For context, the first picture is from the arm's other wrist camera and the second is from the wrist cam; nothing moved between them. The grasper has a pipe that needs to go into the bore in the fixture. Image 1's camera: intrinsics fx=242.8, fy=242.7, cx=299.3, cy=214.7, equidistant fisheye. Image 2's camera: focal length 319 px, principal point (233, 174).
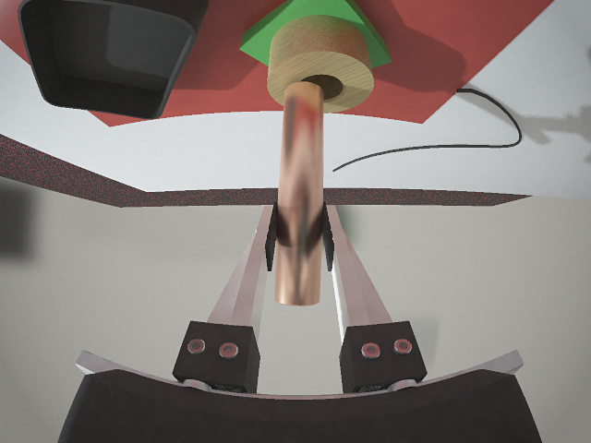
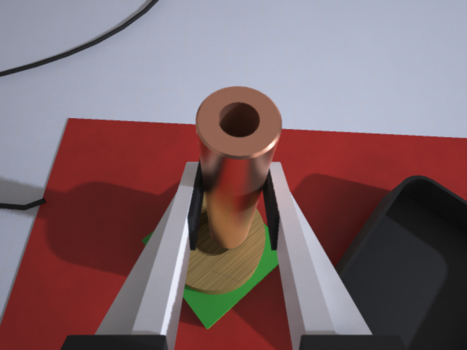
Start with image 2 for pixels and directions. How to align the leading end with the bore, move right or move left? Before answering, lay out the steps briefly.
Leading end at (228, 229), bore at (212, 230)
Gap along the axis ≈ 2.6 mm
Pushed straight in, it lands at (229, 230)
Its miss has a component of 16.4 px right
Scale that way ≈ 1.71 px/mm
Offset = 16.4 / 1.71 = 9.6 mm
So: Left
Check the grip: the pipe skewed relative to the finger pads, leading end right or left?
Left
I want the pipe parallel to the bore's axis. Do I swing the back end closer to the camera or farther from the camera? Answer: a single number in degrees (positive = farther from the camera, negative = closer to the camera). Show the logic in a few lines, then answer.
If it were straight, the pipe would be seen about 15° from end-on
It's seen about 14° from end-on
Its back end leans 15 - 14 = 1° closer to the camera, so its leading end points farther from the camera
So: 1
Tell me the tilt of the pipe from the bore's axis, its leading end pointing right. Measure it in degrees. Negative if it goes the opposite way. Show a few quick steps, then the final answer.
Leading end at (228, 229)
50 mm back along its center line: (231, 200)
If it were straight, that would be at (227, 198)
The difference has a component of 3.8 px right
At about 2.3 px/mm, that's 3.8 / 2.3 = 1.7 mm
Its back end leans asin(1.7 / 50) = 2° that way, so its leading end points left
So: -2
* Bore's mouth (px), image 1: (320, 89)
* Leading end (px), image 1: (304, 93)
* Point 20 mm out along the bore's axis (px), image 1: (322, 118)
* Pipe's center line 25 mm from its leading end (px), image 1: (302, 130)
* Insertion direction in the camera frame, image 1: [0.00, -0.99, 0.12]
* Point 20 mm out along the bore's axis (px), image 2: (210, 220)
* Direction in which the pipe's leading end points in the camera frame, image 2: [-0.04, 0.40, 0.91]
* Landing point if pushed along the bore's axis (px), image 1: (304, 89)
